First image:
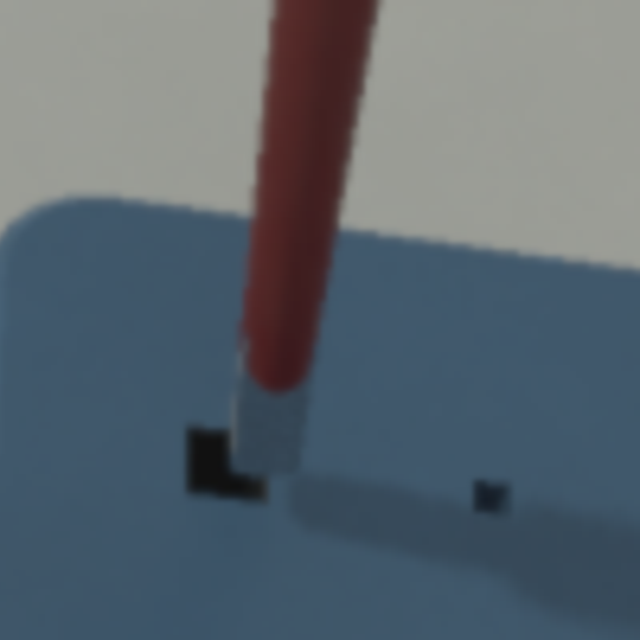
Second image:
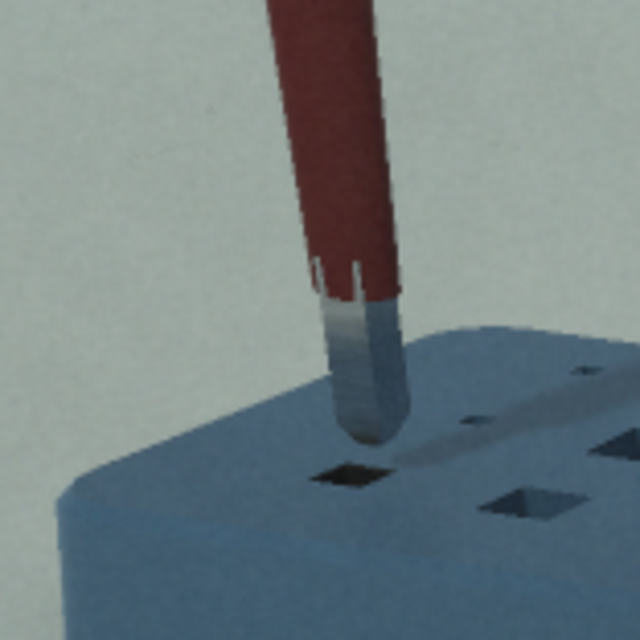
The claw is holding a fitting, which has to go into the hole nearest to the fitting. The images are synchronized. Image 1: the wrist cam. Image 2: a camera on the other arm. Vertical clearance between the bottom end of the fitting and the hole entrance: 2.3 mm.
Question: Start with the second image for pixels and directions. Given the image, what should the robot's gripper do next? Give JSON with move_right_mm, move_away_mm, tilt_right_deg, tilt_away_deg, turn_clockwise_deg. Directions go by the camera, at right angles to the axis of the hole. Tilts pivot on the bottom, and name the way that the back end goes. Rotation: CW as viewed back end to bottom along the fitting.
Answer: {"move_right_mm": -1.7, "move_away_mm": -0.4, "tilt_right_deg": 5, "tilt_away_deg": 7, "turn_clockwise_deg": 0}
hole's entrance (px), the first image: [226, 464]
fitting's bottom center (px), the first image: [261, 461]
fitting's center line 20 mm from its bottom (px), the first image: [292, 238]
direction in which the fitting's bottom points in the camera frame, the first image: [-0.05, 0.61, 0.79]
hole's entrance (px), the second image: [353, 475]
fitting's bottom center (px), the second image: [377, 440]
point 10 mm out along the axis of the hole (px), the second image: [347, 337]
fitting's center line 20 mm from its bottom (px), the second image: [341, 172]
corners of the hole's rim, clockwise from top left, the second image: [309, 479], [346, 463], [395, 471], [359, 487]
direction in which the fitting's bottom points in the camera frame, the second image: [0.04, 0.93, 0.36]
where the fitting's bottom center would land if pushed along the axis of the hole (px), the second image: [378, 472]
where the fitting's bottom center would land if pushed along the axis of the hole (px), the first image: [251, 484]
